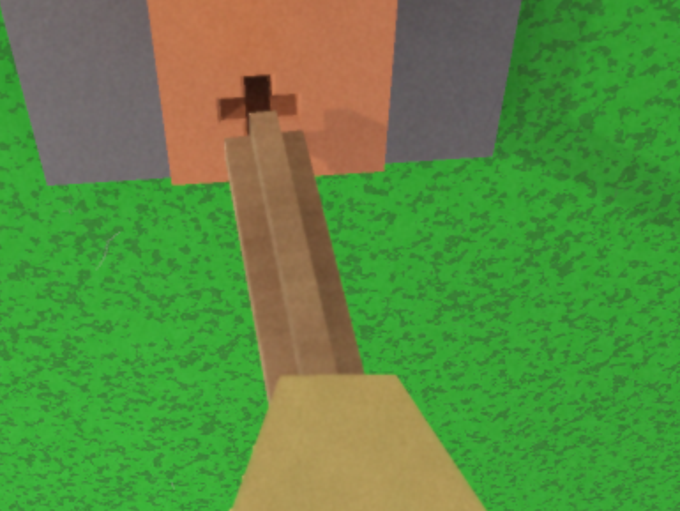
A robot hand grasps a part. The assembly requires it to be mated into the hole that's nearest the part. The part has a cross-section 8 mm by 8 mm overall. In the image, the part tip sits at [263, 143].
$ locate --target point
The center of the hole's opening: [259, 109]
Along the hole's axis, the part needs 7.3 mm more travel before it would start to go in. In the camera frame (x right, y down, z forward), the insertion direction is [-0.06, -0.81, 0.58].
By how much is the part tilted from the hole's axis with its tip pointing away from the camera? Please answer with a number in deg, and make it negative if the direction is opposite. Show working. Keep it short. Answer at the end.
If it were straight, the part would be seen about 42° from end-on
It's seen about 39° from end-on
Its back end leans 42 - 39 = 3° closer to the camera, so its tip points farther from the camera
So: +3
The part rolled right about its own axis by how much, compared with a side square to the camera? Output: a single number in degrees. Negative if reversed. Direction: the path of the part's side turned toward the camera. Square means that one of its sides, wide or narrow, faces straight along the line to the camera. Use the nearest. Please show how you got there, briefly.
Across its tip, its midline runs from [224, 147] to [302, 139]
Square to the camera, that would run from [225, 152] to [302, 134]
So it's rolled about 8° right
So: +8
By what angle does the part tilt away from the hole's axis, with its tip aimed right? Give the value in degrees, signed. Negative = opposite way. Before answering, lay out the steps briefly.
Tip at [263, 143]
30 mm back along its center line: [311, 367]
If it were straight, that would be at [284, 381]
The difference has a component of 27.7 px right
At about 11.77 px/mm, that's 27.7 / 11.77 = 2.4 mm
Its back end leans asin(2.4 / 30) = 5° that way, so its tip points left
So: -5
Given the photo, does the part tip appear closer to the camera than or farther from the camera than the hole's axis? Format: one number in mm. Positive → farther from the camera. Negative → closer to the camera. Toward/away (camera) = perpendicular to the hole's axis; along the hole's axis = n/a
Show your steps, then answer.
Tip at [263, 143], hole at [259, 109]
Gap along the axis ≈ 7.3 mm
Pushed straight in, it lands at [259, 96]
Its miss has a component of 12.4 px closer to the camera
Scale that way ≈ 7.52 px/mm
Offset = 12.4 / 7.52 = 1.6 mm
So: -1.6
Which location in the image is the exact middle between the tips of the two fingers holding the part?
[332, 453]
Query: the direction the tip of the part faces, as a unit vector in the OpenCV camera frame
[-0.13, -0.77, 0.62]
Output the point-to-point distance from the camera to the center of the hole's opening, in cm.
12.0 cm
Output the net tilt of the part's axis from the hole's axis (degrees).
5
